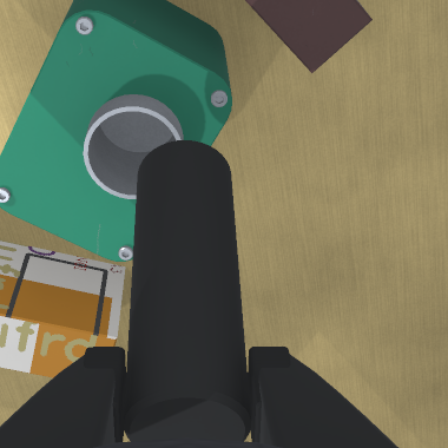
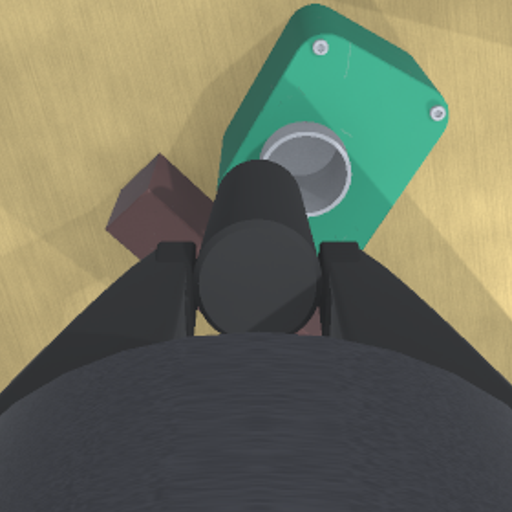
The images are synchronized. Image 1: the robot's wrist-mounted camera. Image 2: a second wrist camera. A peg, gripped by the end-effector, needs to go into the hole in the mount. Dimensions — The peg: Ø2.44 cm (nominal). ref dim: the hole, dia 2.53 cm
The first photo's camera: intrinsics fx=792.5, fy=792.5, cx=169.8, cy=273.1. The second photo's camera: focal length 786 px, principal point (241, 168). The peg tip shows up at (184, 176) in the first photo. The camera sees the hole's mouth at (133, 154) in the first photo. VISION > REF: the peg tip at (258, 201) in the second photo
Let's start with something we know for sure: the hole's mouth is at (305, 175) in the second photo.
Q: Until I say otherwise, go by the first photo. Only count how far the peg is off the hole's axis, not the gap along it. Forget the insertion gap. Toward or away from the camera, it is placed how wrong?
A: Too much toward the camera

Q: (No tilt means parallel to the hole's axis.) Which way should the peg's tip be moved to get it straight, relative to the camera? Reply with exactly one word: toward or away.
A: away

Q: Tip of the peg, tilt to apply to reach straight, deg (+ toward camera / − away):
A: -13°

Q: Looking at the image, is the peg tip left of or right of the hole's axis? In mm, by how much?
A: 14 mm right

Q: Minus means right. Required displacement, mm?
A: 14 mm

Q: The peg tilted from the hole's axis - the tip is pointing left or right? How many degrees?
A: 1° left

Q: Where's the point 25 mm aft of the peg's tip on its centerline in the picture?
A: (185, 241)

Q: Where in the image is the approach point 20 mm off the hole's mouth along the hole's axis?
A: (129, 186)

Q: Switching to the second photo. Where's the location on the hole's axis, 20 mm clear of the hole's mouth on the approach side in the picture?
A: (309, 202)

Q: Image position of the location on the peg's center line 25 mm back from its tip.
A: (258, 220)

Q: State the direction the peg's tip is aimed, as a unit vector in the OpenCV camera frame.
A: [0.02, -0.16, 0.99]

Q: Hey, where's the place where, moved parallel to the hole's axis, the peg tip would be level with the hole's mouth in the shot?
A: (258, 178)

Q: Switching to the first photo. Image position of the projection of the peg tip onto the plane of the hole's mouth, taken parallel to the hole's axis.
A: (184, 150)

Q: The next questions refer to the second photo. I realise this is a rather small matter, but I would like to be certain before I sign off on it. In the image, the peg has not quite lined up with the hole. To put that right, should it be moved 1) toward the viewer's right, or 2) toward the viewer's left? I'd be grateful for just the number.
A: 1

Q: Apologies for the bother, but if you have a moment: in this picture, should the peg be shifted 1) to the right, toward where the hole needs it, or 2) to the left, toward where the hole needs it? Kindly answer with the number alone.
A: 1
